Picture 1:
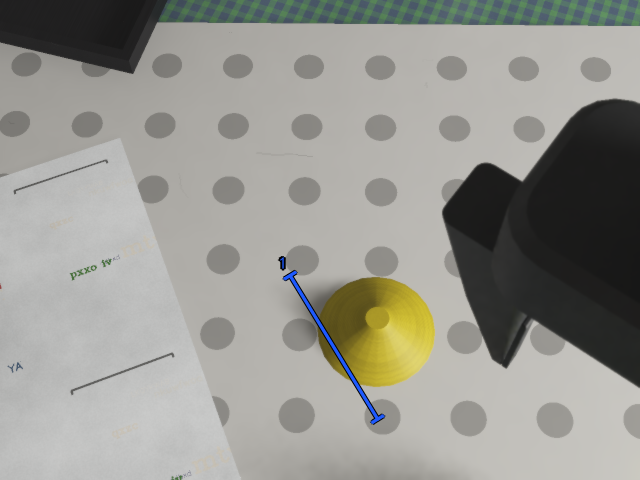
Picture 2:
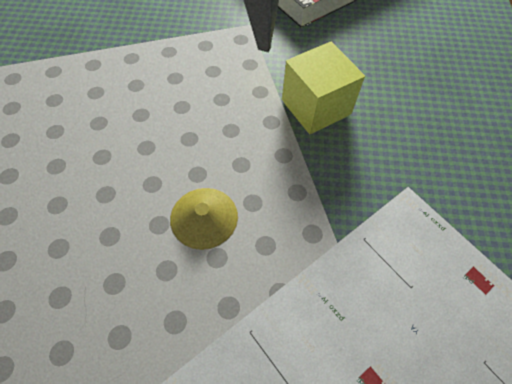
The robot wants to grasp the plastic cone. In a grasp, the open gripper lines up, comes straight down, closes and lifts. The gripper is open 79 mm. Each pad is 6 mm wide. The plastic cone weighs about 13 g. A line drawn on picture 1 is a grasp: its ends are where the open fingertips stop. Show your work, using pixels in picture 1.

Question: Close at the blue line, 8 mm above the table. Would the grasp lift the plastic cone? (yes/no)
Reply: Open fingertips: (290, 275) and (377, 419)
Way in: clear.
Between the pads: nothing. They close 2 mm short of it.
Answer: no
